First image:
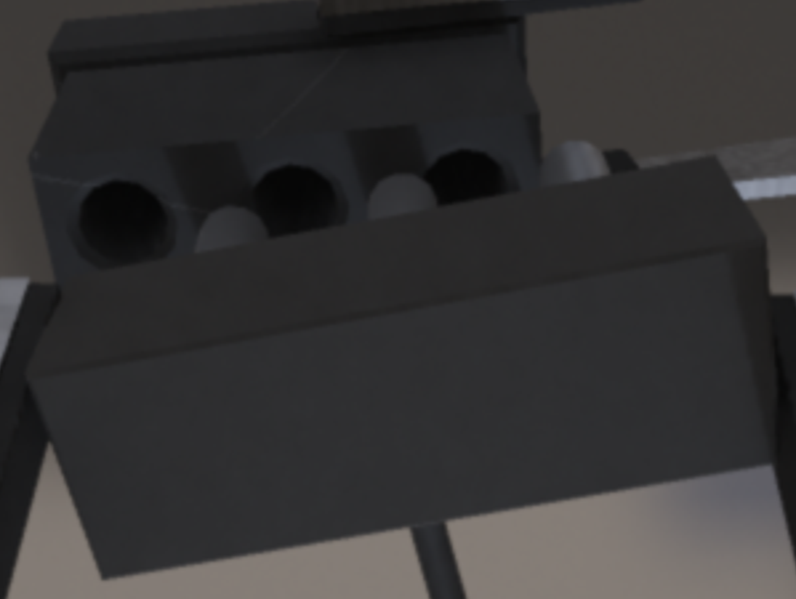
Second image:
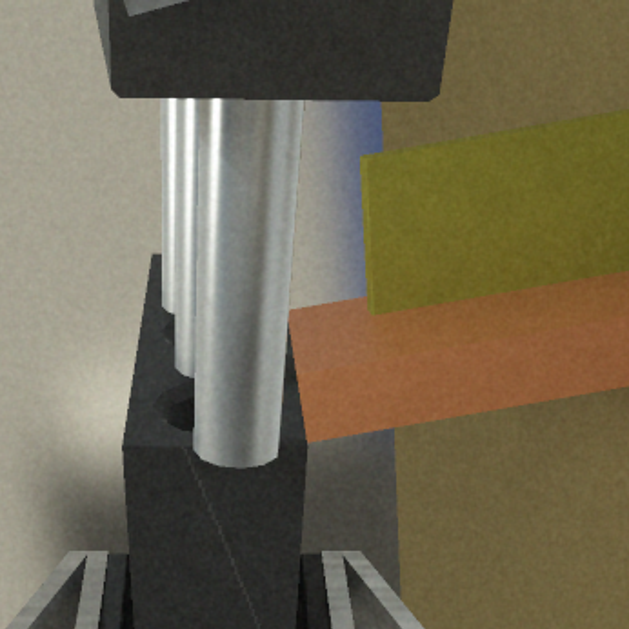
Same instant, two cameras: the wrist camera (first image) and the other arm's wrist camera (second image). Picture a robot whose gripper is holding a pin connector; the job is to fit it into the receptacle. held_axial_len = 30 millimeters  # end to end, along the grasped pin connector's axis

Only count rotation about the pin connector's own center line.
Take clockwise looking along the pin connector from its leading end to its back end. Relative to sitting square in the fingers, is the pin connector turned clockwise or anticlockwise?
clockwise
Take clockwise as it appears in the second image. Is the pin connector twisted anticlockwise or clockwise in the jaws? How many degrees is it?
anticlockwise, 12°
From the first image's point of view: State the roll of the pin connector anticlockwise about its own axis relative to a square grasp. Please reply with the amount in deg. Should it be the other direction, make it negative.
12
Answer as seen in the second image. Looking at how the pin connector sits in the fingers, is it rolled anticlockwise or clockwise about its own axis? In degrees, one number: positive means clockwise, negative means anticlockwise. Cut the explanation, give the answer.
-12
